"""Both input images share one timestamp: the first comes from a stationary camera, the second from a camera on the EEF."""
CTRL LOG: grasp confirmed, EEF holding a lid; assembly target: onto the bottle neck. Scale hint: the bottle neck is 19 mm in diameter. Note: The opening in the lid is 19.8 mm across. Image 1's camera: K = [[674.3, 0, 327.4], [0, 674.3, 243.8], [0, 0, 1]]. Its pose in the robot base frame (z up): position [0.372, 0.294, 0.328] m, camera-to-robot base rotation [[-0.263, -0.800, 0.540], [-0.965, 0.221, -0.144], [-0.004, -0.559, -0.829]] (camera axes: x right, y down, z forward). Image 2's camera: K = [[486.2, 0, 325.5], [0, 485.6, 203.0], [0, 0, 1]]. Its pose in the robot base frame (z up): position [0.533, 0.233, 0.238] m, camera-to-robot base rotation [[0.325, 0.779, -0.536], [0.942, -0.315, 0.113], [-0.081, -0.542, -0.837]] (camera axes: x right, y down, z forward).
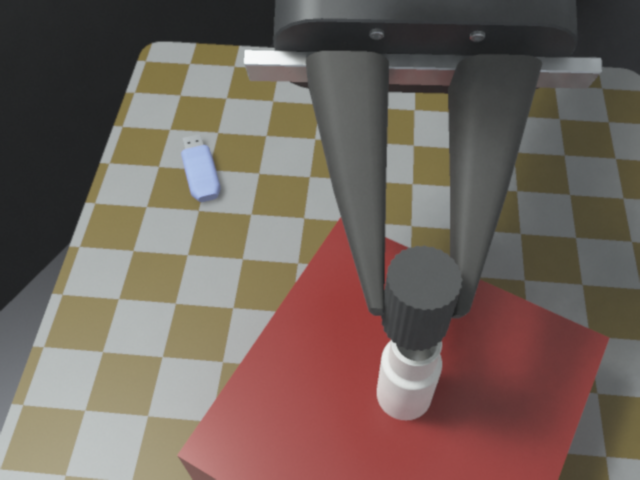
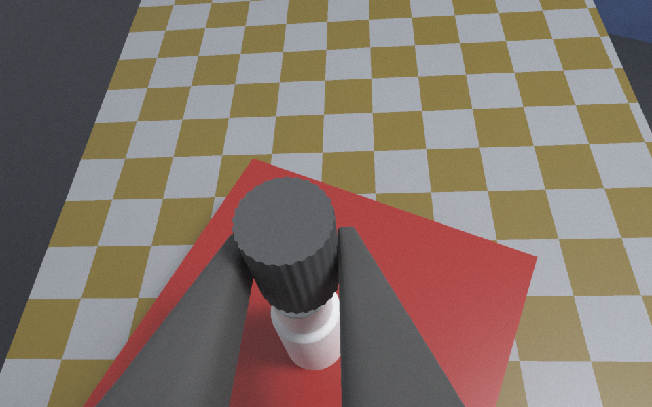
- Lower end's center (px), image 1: x=414, y=320
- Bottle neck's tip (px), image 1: x=416, y=342
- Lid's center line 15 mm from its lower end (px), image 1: x=419, y=299
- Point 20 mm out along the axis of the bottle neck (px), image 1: x=422, y=316
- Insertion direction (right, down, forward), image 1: [0.00, 0.56, 0.83]
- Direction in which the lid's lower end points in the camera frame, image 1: [0.00, 0.56, 0.83]
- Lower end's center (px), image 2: x=299, y=273
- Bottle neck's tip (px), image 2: x=298, y=288
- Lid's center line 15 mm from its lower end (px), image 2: x=291, y=248
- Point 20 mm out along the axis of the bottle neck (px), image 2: x=289, y=260
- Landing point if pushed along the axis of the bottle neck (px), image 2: x=305, y=292
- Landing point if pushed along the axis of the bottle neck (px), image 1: x=410, y=338
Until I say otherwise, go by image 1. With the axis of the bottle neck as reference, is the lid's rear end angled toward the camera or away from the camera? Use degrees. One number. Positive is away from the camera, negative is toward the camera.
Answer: 0
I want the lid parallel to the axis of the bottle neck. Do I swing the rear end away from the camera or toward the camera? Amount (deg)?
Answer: 0 degrees
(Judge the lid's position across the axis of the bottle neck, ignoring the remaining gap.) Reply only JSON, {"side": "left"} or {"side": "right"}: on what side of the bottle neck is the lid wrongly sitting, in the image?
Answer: {"side": "left"}
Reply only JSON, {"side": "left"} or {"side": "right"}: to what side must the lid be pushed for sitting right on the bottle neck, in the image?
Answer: {"side": "right"}
